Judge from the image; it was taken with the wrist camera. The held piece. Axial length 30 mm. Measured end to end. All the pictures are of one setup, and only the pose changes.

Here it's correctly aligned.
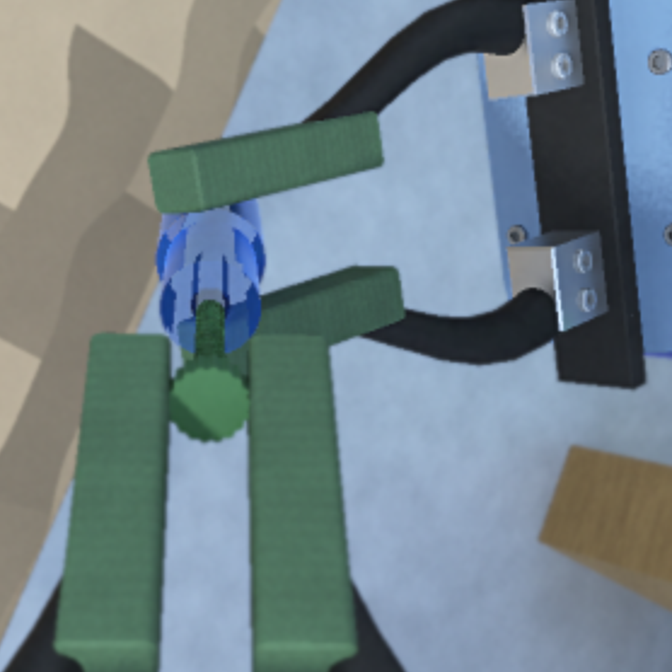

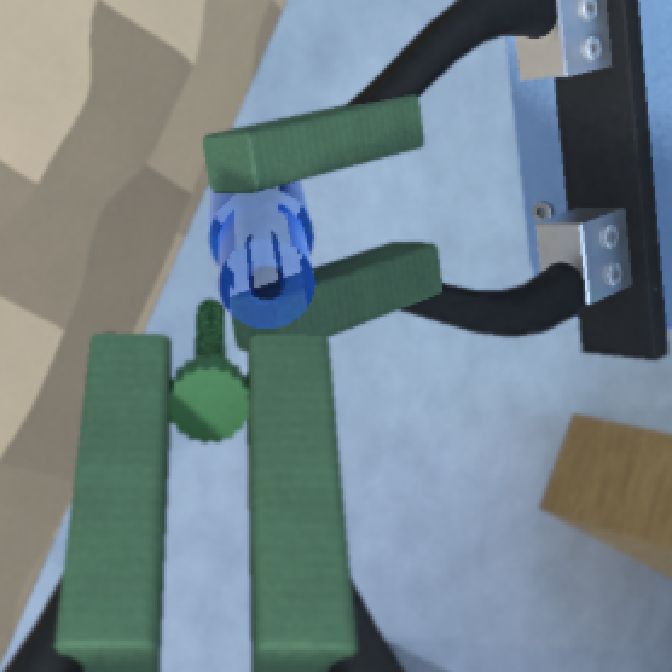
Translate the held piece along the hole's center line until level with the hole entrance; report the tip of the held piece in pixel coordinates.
x=210, y=283
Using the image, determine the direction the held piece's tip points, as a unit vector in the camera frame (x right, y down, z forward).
[0.00, -0.35, 0.94]
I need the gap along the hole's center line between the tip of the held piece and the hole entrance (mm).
10.7

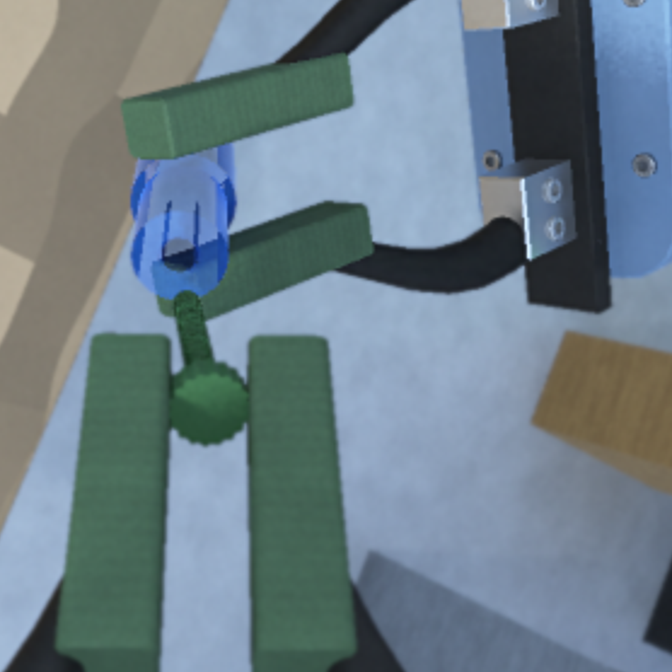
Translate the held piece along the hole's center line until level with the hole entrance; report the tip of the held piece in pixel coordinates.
x=188, y=269
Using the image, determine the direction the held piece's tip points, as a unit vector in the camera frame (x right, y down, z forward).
[-0.12, -0.41, 0.91]
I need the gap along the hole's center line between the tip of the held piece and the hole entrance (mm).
10.8
